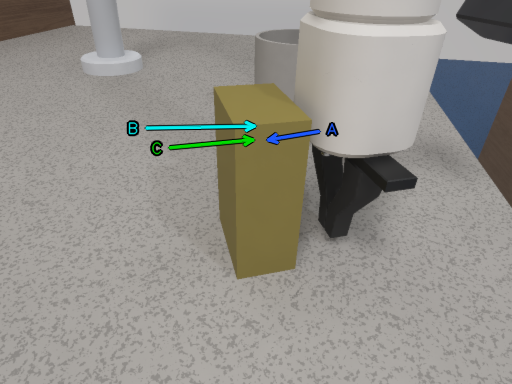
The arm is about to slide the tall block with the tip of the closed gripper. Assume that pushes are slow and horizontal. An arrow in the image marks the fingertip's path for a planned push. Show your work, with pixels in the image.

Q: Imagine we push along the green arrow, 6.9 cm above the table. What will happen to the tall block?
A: Center of mass: (255, 180)
Path: (170, 147) to (252, 139)
The push is 6.9 cm up, and the edge of the base is 1.7 cm past the center of mass.
Tipping takes table friction over about 0.2, and most tables have more.
Answer: It starts to tip over.
